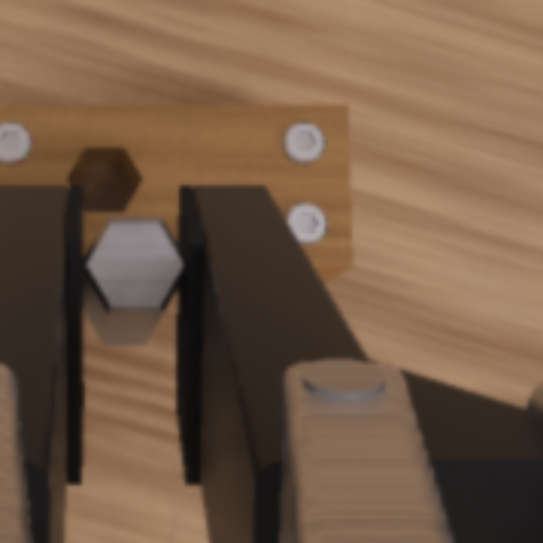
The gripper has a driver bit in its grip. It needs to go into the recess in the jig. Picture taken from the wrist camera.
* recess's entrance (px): (104, 179)
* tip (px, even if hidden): (124, 312)
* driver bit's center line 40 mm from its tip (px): (133, 272)
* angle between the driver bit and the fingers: 25°
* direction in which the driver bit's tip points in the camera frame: [0.00, 0.17, 0.99]

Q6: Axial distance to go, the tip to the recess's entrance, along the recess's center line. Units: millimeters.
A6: Hard to tell when looking along the axis: about 5 to 22 mm. A look from the side would settle it.
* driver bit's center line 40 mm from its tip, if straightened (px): (132, 272)
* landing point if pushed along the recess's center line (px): (123, 317)

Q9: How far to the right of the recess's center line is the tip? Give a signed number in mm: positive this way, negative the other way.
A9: 2.1

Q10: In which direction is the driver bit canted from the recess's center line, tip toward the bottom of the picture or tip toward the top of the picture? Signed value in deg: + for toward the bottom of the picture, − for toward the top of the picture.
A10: 0

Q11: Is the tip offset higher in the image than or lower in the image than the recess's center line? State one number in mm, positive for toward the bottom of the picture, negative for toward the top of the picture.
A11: 16.3

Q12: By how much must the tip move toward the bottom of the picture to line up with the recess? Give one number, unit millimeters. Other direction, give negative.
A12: -16.3
